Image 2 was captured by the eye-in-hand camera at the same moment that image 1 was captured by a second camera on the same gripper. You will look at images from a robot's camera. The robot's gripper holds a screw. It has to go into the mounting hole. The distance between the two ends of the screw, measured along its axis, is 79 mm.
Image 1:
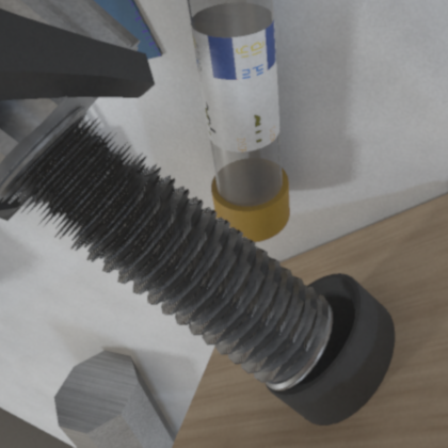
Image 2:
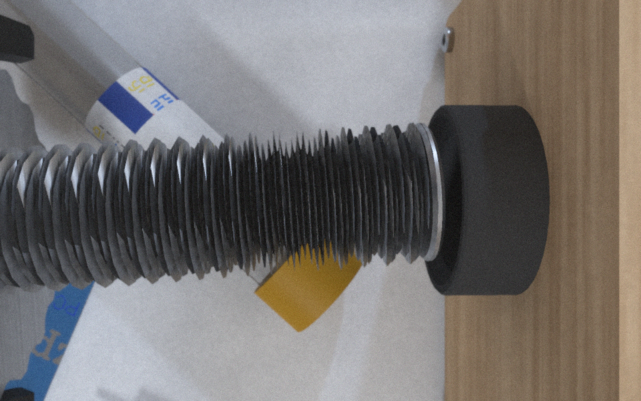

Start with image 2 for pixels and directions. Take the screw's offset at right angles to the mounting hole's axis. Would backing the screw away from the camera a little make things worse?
No
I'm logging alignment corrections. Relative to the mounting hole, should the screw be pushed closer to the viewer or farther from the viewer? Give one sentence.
It should be pushed farther from the viewer.
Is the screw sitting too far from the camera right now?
No
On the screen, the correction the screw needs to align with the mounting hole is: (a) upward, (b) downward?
(b) downward
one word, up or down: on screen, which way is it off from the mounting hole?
up
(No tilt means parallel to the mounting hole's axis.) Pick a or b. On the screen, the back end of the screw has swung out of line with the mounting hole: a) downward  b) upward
a
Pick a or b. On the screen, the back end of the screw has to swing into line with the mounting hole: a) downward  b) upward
b
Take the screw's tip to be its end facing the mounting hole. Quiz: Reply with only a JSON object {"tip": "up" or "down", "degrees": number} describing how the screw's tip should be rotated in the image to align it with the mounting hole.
{"tip": "down", "degrees": 4}
